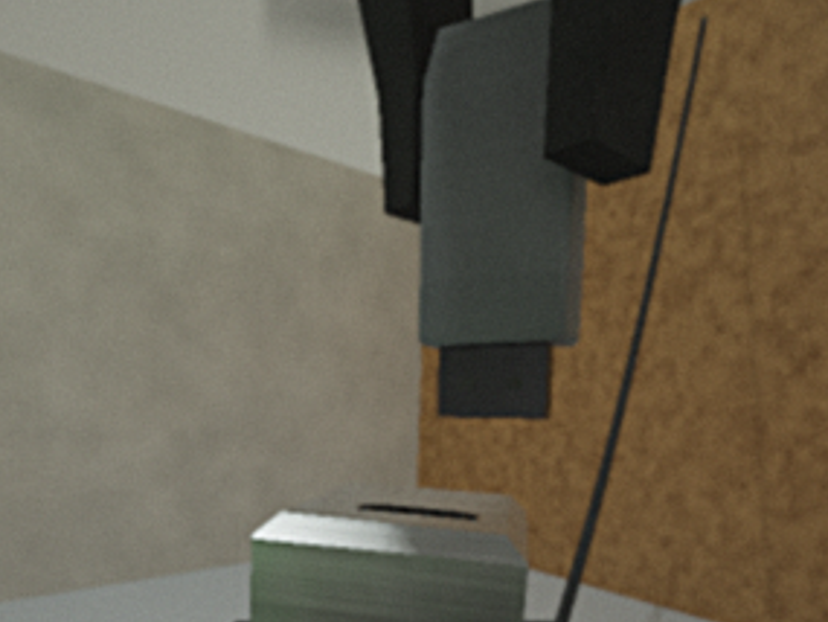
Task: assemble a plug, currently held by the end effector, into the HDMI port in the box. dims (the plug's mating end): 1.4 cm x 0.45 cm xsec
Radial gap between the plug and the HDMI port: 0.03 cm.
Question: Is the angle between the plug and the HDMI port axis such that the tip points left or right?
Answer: Right

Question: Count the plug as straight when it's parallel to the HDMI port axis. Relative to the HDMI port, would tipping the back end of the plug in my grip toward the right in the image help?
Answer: Yes

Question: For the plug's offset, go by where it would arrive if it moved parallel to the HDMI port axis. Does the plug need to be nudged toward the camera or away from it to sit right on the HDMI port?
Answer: Toward it

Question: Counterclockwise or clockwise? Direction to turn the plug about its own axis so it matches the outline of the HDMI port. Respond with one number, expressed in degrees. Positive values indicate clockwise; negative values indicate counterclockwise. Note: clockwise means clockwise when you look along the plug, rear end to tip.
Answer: -17.4

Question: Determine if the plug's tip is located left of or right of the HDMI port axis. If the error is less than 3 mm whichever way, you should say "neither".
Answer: Right

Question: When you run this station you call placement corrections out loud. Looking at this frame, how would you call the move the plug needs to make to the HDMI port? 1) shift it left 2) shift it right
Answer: 1
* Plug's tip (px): (494, 418)
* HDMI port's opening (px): (418, 511)
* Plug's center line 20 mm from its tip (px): (500, 254)
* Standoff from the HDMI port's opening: 11.8 mm
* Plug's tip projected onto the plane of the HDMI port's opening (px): (487, 510)
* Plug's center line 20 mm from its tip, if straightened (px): (507, 253)
